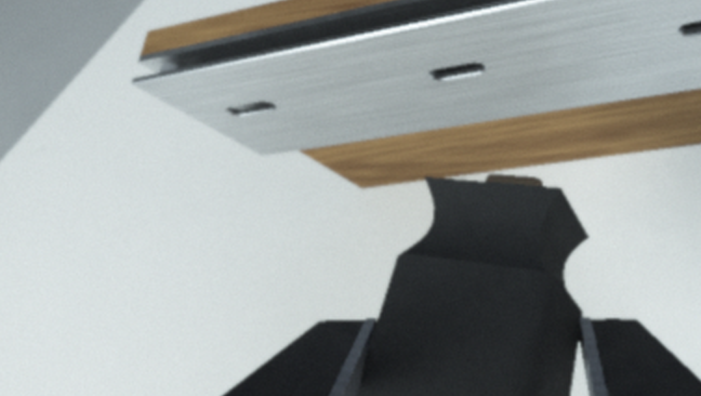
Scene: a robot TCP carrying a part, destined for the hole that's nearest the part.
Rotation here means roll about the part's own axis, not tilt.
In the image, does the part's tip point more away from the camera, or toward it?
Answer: away

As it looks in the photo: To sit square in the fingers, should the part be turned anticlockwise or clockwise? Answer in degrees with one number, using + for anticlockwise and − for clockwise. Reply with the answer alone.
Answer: -17

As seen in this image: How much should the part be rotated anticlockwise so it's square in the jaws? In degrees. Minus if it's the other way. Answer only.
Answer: -17
